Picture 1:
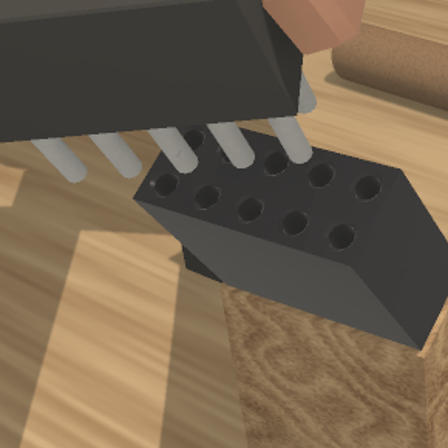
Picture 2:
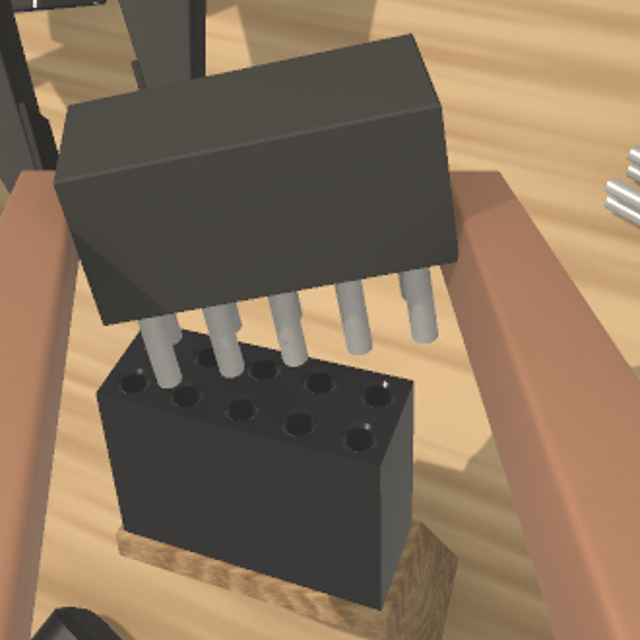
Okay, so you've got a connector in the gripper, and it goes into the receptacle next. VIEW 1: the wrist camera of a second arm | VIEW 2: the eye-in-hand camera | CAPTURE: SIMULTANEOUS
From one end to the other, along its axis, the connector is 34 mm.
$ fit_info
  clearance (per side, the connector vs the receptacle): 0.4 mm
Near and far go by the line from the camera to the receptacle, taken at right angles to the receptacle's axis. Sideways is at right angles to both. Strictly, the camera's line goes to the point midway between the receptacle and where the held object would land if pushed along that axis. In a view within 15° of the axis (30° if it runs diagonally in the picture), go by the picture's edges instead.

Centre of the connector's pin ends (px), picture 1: (190, 138)
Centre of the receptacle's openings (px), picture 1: (261, 184)
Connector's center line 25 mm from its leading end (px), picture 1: (101, 12)
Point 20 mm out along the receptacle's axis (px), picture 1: (187, 99)
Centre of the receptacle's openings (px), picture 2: (252, 386)
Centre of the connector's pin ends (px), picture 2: (292, 336)
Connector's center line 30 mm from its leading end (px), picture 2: (246, 135)
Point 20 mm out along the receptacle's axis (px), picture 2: (241, 268)
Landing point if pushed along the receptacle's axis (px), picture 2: (296, 394)
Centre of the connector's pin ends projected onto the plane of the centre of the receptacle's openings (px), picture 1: (227, 178)
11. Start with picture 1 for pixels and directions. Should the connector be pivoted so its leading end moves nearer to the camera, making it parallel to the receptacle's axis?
Yes
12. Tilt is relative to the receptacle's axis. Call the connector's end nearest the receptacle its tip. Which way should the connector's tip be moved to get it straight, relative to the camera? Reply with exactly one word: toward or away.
toward
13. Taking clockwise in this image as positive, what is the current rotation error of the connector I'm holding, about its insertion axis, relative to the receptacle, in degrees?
-25°
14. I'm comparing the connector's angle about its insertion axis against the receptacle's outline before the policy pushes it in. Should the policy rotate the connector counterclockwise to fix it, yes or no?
No.
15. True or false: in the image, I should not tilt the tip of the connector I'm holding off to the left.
True
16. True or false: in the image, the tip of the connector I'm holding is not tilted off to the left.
False
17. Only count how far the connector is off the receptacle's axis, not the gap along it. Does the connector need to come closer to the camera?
Yes.
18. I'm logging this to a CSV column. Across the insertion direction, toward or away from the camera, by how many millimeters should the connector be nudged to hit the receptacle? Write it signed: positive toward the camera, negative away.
5.2
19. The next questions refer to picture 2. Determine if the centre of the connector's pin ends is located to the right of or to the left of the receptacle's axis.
Right
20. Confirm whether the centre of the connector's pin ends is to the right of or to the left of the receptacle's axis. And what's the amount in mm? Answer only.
Right, 5.8 mm
